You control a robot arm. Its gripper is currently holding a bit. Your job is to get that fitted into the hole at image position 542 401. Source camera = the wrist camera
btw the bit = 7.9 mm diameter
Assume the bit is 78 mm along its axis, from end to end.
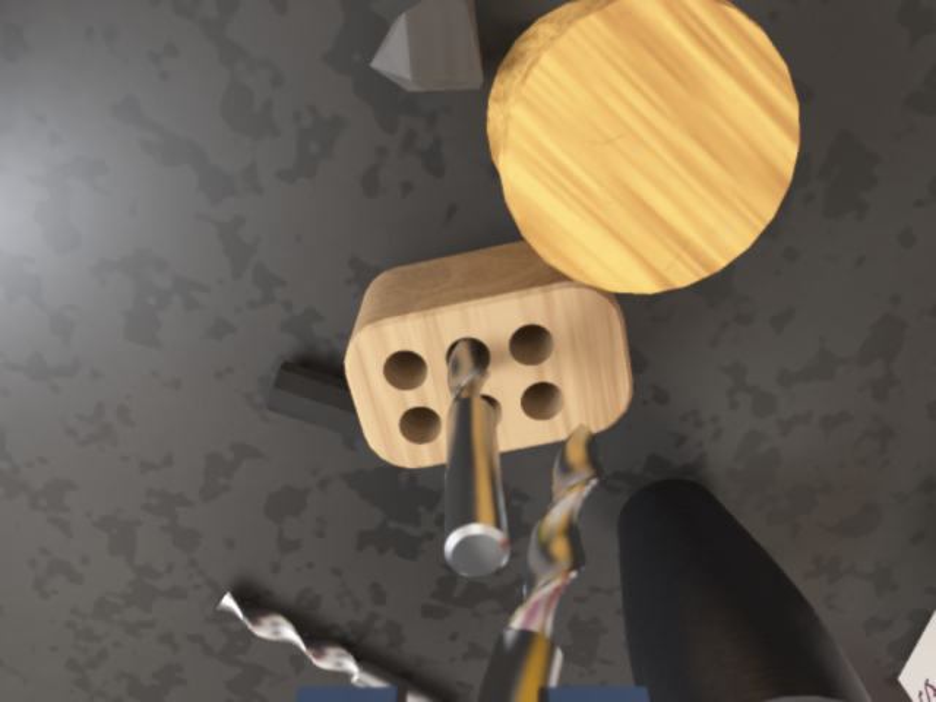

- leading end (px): (587, 444)
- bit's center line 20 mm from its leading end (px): (565, 522)
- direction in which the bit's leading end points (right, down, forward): [0.28, -0.44, 0.85]
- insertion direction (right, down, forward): [-0.02, -0.40, 0.91]
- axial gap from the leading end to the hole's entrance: 26.3 mm
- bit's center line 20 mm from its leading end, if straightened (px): (611, 518)
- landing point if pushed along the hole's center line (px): (564, 375)
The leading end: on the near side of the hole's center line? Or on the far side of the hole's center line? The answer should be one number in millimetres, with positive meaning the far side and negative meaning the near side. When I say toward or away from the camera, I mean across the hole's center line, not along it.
-4.2
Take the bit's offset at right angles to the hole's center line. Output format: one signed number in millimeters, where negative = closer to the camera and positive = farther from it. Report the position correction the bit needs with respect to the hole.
4.2
